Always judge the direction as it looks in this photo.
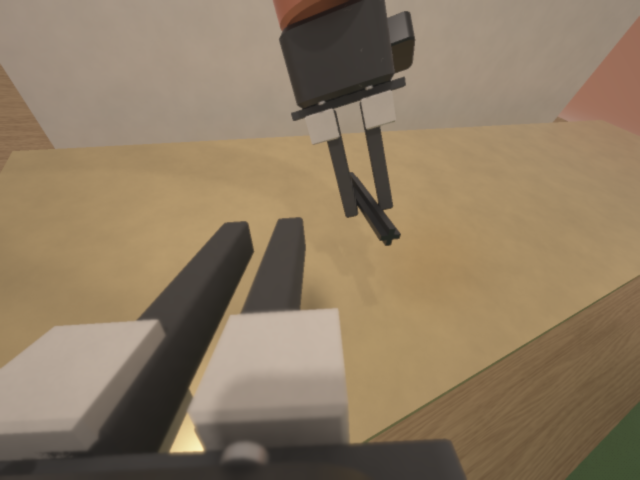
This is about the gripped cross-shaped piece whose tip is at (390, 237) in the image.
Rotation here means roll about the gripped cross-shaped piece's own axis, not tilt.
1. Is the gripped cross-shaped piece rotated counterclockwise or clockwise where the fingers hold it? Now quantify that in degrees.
Clockwise, 20°
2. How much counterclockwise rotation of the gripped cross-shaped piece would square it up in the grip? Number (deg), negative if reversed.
20
